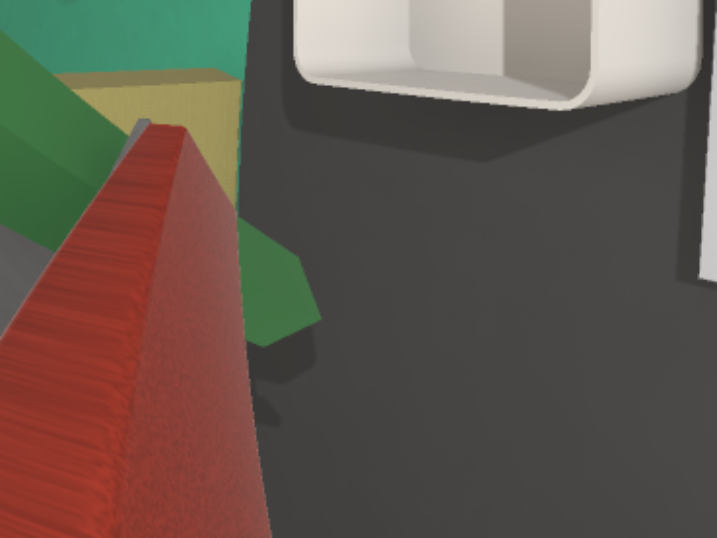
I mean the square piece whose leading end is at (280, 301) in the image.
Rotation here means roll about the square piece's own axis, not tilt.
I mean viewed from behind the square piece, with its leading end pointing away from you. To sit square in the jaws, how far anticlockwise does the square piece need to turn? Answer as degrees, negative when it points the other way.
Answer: -30.4
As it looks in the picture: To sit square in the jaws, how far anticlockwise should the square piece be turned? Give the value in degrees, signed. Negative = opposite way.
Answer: -30.4
